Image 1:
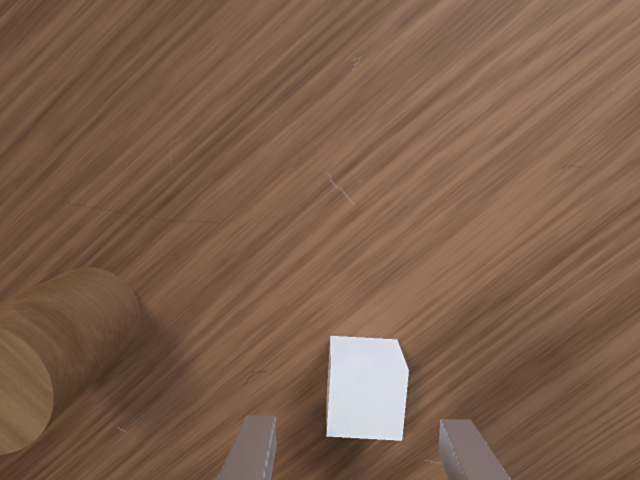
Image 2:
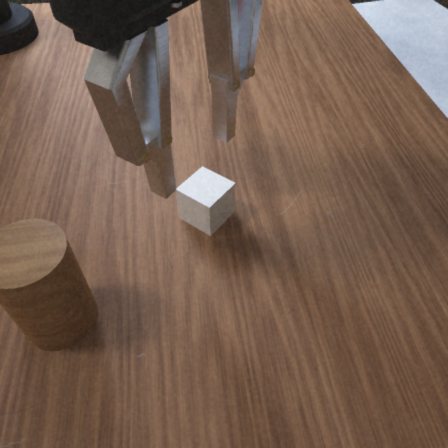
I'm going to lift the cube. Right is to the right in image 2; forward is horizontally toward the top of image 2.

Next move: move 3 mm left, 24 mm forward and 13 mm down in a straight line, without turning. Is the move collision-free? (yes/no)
yes
